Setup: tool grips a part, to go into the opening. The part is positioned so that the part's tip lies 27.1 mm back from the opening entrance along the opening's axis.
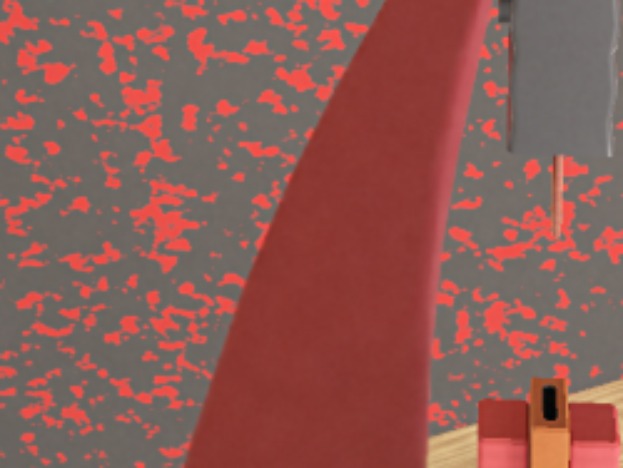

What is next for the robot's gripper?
It's lined up and straight, so slide it straight in.
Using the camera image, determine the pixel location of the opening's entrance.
(549, 402)
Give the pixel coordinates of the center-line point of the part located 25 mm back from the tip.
(562, 41)
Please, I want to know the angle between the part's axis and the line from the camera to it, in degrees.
52°
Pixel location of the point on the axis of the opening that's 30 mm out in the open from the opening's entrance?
(556, 204)
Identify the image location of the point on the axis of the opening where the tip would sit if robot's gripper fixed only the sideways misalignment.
(555, 224)
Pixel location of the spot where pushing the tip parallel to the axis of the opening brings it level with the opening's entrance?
(549, 402)
